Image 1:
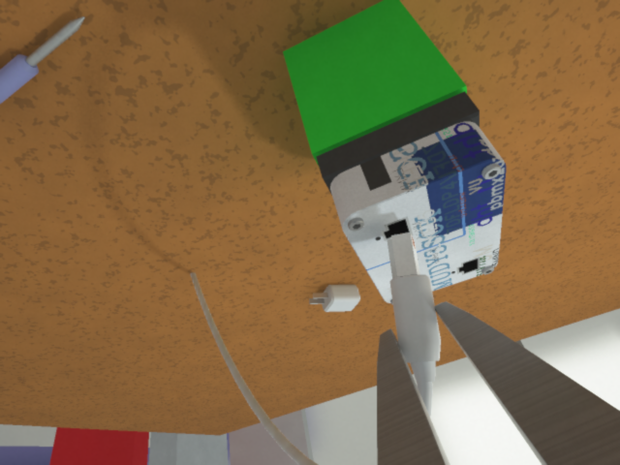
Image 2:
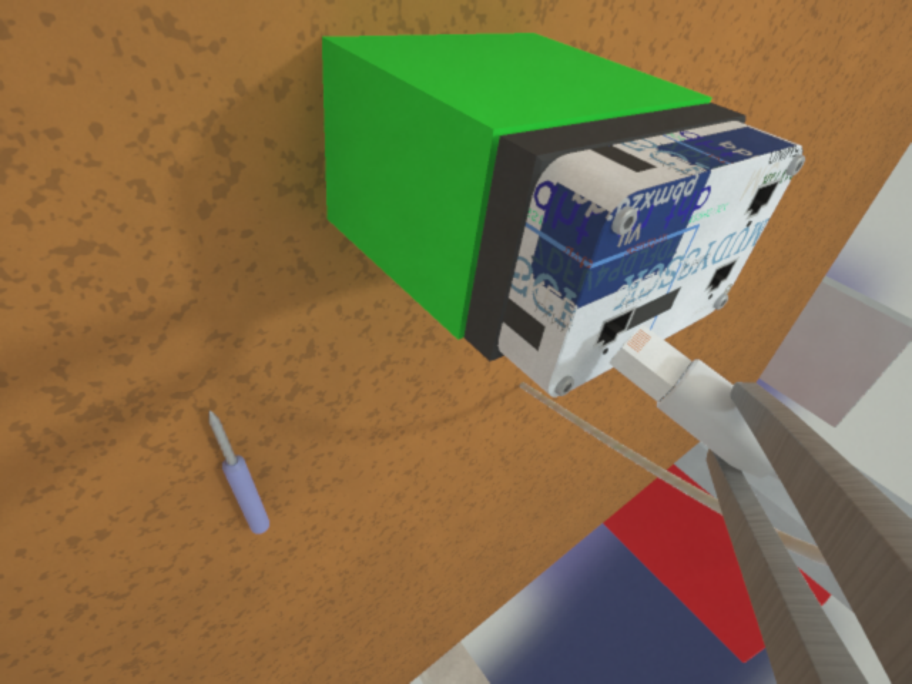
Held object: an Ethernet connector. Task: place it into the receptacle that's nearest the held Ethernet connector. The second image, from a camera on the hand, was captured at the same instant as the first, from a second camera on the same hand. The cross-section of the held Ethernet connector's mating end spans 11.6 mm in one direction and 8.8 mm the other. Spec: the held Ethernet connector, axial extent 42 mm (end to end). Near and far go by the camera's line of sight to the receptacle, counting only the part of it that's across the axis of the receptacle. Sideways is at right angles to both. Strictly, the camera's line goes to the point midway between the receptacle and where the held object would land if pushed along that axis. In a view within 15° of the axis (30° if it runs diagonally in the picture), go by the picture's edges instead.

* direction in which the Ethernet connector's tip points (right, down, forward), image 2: [-0.73, -0.63, 0.26]
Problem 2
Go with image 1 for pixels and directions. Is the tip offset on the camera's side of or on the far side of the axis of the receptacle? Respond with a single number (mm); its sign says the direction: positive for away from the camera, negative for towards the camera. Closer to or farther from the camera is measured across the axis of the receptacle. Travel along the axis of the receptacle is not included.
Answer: -3.3
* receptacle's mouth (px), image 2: (615, 326)
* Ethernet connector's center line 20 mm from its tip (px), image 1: (411, 293)
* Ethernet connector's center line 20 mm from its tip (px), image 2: (693, 395)
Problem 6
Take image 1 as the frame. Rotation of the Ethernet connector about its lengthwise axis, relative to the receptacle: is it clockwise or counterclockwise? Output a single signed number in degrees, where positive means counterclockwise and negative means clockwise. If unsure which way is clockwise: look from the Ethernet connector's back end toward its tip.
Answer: 3
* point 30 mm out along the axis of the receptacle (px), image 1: (428, 301)
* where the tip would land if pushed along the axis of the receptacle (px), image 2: (607, 329)
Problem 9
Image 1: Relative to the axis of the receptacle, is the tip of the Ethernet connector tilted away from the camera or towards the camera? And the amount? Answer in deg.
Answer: 13° towards
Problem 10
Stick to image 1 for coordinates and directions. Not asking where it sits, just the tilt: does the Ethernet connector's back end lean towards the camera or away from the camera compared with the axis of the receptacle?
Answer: away
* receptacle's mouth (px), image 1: (399, 230)
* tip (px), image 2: (625, 343)
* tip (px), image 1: (403, 238)
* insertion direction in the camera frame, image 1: [-0.19, -0.79, 0.58]
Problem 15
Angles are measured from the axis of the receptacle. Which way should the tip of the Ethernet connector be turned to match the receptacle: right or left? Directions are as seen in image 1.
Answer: Left
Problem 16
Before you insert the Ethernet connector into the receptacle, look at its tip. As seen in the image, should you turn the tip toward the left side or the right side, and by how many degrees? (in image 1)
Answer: The left side, 13 degrees
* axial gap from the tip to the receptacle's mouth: 5.9 mm
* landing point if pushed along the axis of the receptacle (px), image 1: (397, 225)
